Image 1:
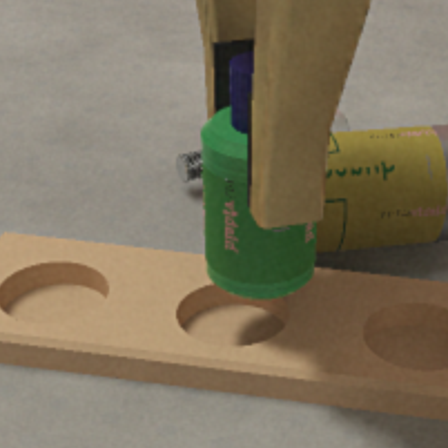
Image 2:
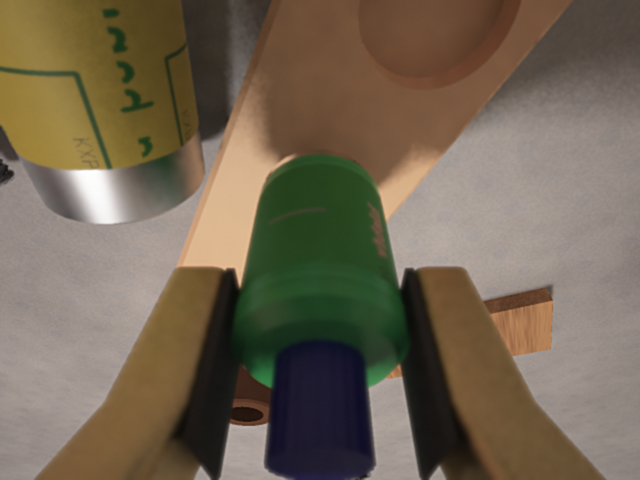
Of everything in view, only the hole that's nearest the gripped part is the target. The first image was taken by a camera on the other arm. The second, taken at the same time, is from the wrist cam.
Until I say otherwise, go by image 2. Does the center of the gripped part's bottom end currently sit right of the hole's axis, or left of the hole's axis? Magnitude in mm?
0 mm
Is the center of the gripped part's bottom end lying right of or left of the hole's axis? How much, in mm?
0 mm
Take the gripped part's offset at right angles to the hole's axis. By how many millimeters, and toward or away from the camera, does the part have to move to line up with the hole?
6 mm away from the camera.
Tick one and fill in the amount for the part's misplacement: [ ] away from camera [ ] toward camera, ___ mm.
Toward camera, 6 mm
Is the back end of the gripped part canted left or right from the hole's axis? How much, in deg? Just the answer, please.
0 degrees
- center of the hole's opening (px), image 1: (232, 312)
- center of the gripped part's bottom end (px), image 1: (260, 274)
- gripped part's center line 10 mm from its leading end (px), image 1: (260, 235)
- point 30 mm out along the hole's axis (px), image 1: (230, 193)
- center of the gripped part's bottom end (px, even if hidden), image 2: (319, 201)
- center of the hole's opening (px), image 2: (318, 199)
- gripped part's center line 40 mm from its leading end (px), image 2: (319, 399)
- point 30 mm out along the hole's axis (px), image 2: (317, 303)
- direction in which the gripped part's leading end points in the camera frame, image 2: [0.00, -0.68, 0.73]
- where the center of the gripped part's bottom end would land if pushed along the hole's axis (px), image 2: (319, 176)
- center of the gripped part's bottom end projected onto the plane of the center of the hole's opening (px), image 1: (260, 309)
